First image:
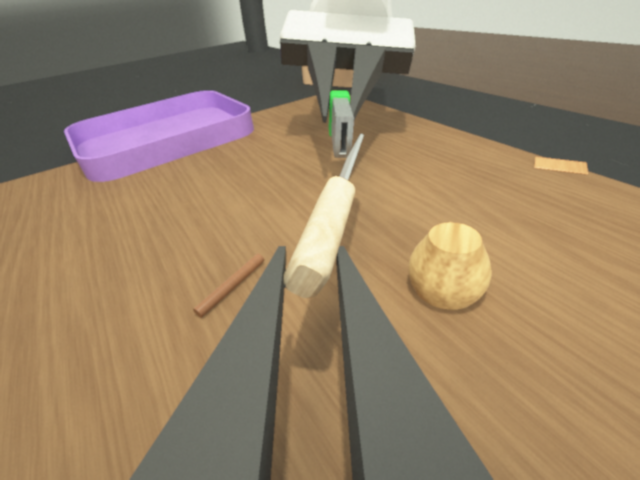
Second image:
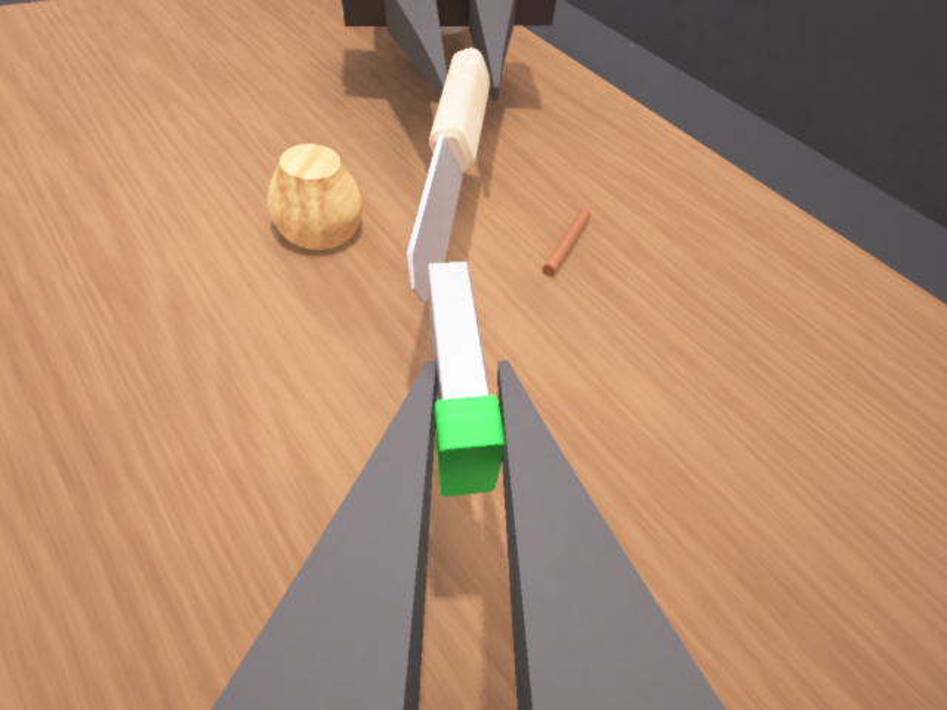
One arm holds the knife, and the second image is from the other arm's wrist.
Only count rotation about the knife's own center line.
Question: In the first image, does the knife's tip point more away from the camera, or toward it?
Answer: away
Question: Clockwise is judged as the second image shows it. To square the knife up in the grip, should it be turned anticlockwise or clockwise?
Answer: clockwise
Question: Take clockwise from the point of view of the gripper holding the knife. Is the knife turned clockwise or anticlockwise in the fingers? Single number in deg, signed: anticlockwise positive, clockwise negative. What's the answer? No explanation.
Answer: -24.3
